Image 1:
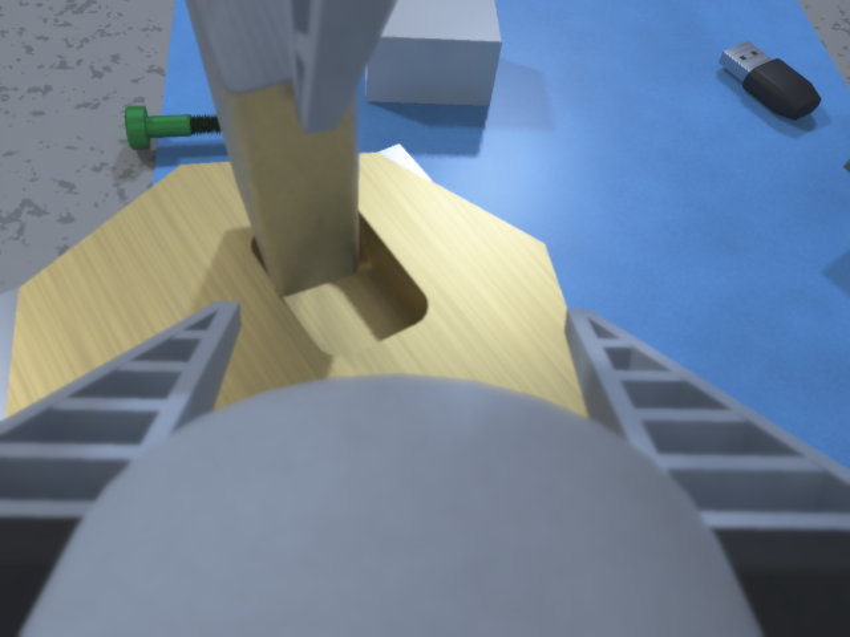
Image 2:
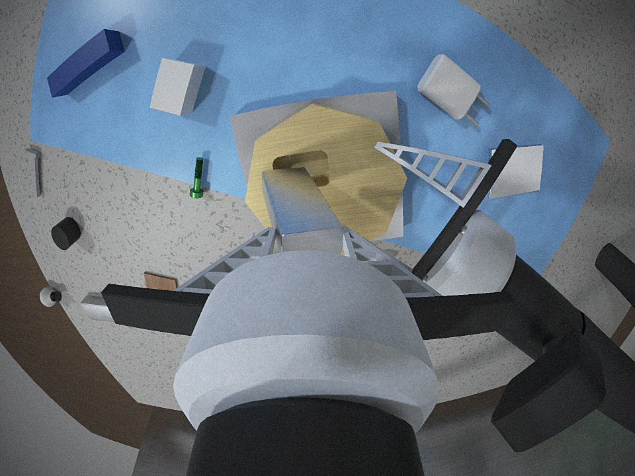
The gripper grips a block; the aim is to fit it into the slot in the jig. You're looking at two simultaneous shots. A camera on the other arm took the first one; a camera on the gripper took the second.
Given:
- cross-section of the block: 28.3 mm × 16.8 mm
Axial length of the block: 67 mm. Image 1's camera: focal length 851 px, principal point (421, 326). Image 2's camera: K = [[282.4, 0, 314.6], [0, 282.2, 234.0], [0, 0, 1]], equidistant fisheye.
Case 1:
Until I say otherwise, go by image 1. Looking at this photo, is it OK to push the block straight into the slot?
No. Tilt the block's tail end 2° right and 17° farther from the camera, pivoting on its leading end. Turn it 10° counterclockwise, as seen from its tail end. Move the block 8.1 mm right and 9.0 mm closer to the camera. Then push it straight in.
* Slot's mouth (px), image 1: (338, 273)
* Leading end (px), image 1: (296, 223)
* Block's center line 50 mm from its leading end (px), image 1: (272, 70)
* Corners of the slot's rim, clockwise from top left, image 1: (241, 235), (346, 194), (440, 313), (329, 365)
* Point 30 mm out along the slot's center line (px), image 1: (340, 160)
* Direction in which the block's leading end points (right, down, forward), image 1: [-0.07, 0.32, 0.95]
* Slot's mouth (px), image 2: (301, 171)
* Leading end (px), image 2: (284, 180)
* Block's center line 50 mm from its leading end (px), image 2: (303, 224)
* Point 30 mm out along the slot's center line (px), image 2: (300, 187)
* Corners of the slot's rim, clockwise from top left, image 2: (270, 158), (326, 149), (331, 184), (278, 193)
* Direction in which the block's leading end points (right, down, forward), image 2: [-0.28, -0.58, 0.77]
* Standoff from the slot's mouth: 4.7 mm
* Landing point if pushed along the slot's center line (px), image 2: (284, 178)
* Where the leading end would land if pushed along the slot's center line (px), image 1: (296, 239)
